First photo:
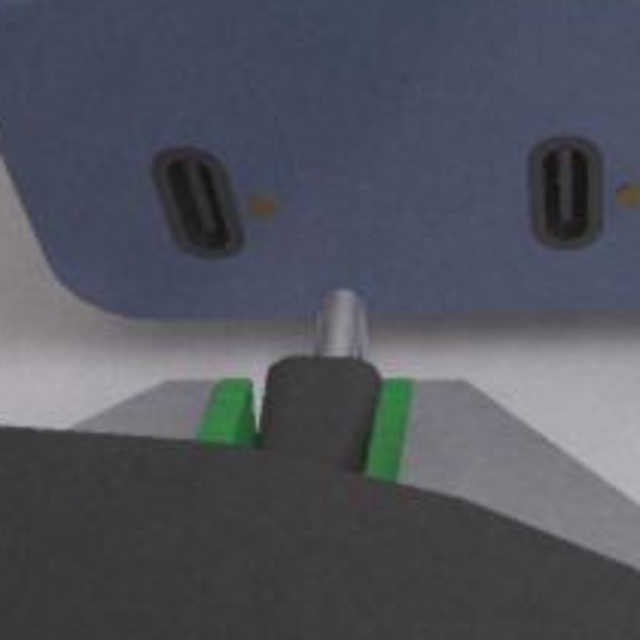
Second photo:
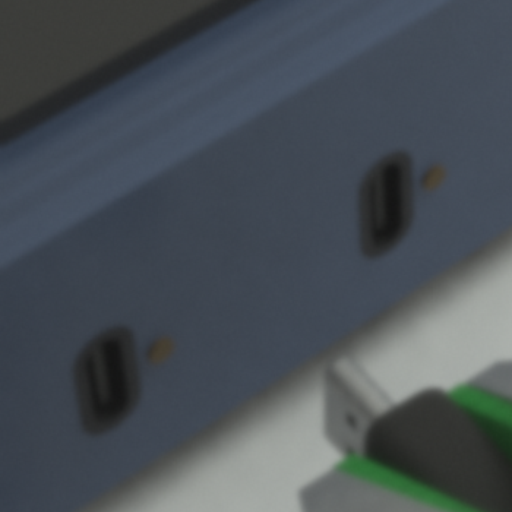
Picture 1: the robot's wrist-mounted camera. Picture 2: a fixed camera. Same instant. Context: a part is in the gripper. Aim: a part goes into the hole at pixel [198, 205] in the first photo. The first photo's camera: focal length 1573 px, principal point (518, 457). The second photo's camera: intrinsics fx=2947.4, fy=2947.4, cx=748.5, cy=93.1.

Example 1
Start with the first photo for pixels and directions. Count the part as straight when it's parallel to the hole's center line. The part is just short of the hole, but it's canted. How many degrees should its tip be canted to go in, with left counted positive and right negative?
+2°
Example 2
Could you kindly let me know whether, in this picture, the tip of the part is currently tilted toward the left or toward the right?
The tip is tilted toward the right.
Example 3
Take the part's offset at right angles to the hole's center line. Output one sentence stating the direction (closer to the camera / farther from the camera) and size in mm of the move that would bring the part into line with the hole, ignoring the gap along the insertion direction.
Move it 3.3 mm farther from the camera.
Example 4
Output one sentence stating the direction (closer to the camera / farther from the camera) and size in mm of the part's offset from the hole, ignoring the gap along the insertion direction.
The part is 3.3 mm closer to the camera.
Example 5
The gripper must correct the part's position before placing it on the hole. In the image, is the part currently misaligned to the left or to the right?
To the right
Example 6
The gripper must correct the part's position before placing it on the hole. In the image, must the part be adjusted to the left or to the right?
To the left
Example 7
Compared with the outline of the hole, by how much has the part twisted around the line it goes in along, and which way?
Clockwise, 2°.
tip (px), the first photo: (347, 331)
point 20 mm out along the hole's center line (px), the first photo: (159, 461)
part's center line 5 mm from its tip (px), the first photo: (338, 398)
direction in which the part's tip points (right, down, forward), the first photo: [0.04, -0.83, 0.56]
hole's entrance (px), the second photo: (107, 381)
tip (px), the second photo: (337, 396)
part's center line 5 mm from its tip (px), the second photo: (381, 444)
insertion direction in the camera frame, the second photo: [-0.69, -0.57, 0.45]
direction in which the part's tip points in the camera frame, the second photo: [-0.66, -0.59, 0.47]
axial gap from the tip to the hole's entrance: 11.4 mm
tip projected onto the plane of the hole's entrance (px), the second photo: (233, 294)
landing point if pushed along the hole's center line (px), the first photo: (358, 192)
